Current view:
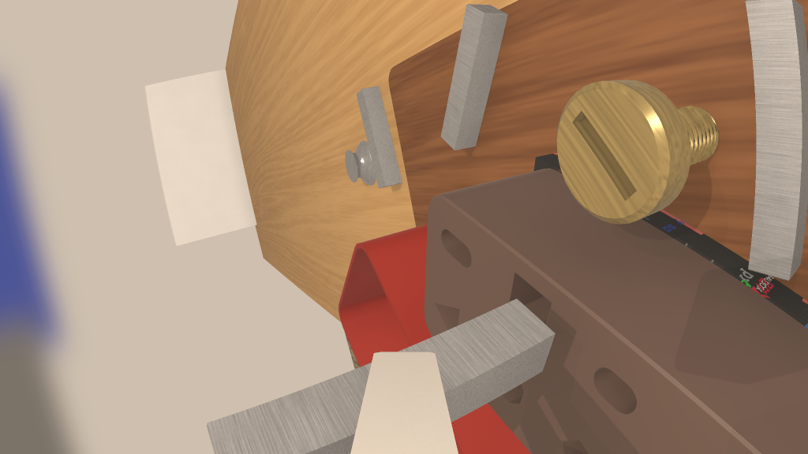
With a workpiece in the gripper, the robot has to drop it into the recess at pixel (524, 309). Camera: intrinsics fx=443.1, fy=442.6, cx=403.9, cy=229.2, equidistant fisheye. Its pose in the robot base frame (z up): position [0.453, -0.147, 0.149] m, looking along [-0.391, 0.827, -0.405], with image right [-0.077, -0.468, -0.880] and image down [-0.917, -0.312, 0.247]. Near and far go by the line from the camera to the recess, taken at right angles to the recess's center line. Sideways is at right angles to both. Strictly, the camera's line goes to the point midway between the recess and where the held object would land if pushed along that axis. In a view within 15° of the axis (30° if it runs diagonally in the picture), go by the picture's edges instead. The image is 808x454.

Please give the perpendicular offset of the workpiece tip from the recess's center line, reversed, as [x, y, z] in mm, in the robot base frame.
[-5.0, 15.6, 0.0]
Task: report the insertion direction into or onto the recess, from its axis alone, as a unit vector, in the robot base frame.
[0.00, 0.00, -1.00]
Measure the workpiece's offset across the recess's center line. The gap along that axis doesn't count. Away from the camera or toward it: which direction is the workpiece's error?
Toward the camera.
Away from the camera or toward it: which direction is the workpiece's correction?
Away from the camera.
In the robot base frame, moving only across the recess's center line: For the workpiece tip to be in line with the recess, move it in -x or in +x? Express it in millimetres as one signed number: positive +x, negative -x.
-5
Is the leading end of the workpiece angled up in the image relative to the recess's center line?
Yes
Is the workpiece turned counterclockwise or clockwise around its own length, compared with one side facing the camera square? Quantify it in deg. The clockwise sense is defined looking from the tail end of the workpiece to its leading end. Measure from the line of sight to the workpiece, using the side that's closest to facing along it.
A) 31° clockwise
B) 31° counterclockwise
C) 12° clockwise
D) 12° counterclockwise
B
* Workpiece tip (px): [531, 334]
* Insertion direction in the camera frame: [0.88, -0.25, 0.40]
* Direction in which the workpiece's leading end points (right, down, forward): [0.87, -0.27, 0.41]
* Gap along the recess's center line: 12 mm
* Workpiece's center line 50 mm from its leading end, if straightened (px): [353, 413]
